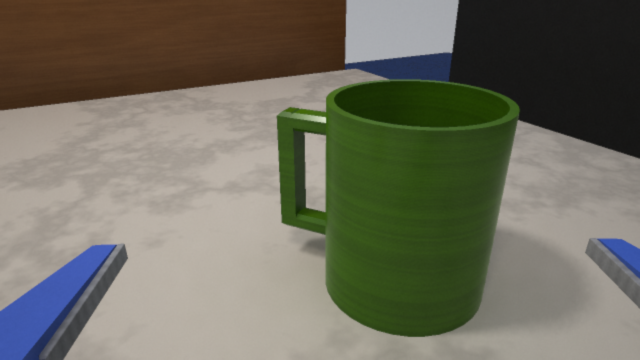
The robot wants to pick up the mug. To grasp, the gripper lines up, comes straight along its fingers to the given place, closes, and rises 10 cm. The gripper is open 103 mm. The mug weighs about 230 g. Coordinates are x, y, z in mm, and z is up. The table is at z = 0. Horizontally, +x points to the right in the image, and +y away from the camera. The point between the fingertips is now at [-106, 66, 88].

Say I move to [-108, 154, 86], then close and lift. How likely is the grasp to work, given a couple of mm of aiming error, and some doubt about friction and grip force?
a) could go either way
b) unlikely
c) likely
b
